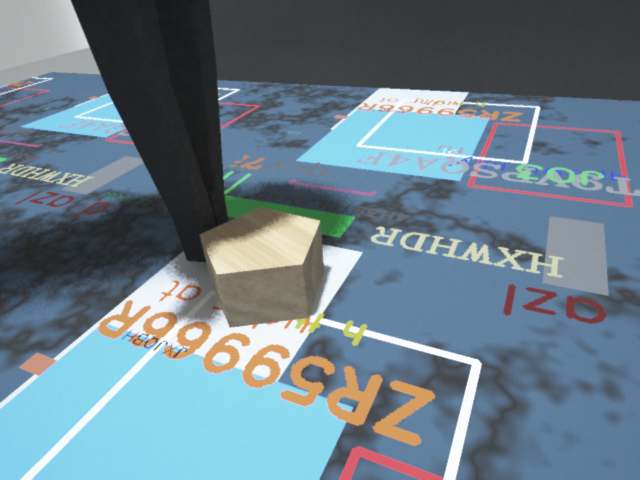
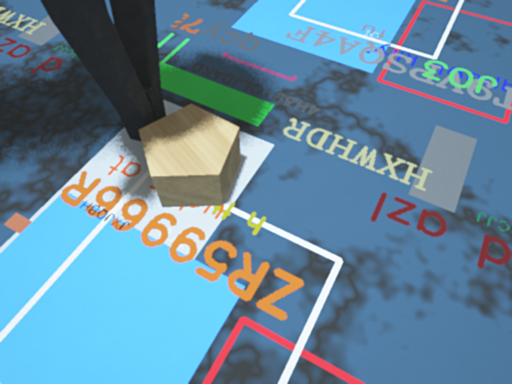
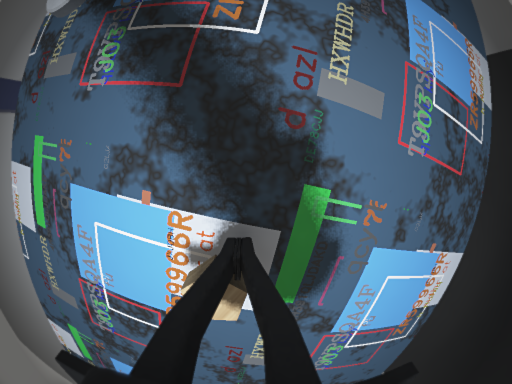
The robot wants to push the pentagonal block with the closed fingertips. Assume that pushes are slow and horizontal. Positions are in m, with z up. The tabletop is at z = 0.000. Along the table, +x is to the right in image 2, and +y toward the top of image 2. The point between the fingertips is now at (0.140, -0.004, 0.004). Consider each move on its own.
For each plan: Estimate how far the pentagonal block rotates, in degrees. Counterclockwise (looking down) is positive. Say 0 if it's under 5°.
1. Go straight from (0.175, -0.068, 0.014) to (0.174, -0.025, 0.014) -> 29
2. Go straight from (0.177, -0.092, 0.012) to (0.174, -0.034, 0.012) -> 20
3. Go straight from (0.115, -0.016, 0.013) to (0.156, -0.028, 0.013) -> 0
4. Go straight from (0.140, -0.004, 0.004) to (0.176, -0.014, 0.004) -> -36
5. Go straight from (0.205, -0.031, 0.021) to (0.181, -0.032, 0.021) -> 0
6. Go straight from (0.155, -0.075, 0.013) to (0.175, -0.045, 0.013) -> 15
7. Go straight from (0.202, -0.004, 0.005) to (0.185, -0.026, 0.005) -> -20
